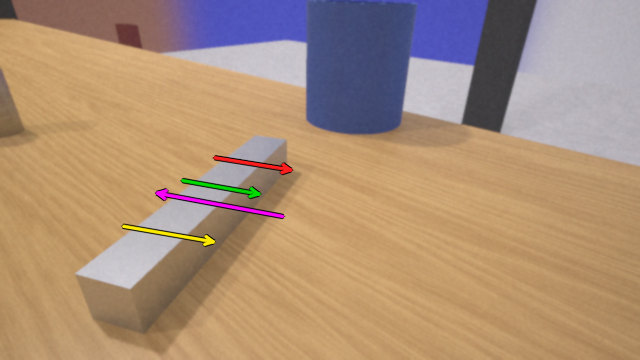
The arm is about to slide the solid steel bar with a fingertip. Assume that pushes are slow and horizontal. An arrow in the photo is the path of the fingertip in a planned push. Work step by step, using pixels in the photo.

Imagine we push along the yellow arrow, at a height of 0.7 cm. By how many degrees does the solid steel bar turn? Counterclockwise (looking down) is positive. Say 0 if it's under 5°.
Center of mass: (217, 203)
Path: (123, 226) to (213, 241)
Looking along the push, its line passes 2.3 cm right of the center of mass.
Pushing on the right turns it counterclockwise.
Answer: 29
